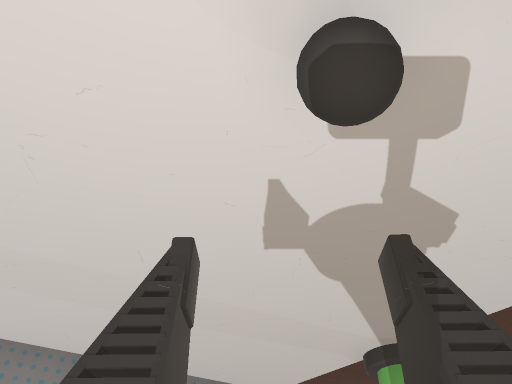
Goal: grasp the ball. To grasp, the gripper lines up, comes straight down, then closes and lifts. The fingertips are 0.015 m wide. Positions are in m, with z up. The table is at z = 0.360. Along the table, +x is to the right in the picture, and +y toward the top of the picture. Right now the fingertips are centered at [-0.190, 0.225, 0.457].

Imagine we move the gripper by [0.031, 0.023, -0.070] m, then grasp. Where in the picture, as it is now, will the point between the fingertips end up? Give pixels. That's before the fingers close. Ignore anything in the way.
[356, 79]

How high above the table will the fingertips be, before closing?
0.027 m

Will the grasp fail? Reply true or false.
false

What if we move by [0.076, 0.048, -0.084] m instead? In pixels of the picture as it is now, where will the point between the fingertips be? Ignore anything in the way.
[472, 8]

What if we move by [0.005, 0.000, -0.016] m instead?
[301, 213]

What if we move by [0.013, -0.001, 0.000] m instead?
[326, 250]

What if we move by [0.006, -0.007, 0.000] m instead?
[303, 260]

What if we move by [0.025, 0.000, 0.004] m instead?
[363, 259]

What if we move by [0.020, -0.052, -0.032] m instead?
[317, 252]

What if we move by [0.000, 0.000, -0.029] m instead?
[285, 188]

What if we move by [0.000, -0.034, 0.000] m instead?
[284, 293]
